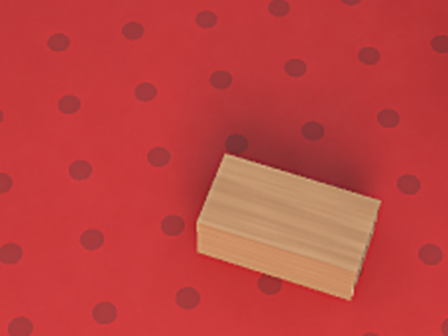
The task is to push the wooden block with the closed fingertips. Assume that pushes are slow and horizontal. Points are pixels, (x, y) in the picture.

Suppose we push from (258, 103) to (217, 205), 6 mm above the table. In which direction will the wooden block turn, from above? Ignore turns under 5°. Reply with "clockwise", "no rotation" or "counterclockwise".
counterclockwise
